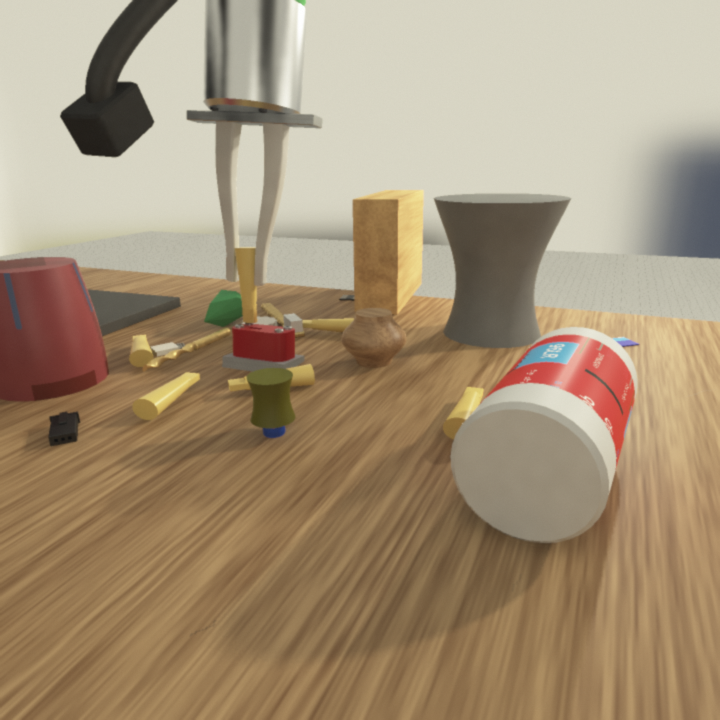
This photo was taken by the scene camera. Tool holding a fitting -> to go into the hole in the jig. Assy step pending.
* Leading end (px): (250, 322)
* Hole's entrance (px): (255, 328)
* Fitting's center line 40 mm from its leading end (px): (246, 262)
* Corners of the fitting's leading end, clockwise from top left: (243, 322), (246, 321), (257, 322), (254, 323)
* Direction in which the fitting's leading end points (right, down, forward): [0.01, 0.97, 0.23]
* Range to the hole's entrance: 37.7 cm
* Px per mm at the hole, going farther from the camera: 0.3
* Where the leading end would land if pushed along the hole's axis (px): (250, 325)
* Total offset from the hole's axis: 10.0 mm
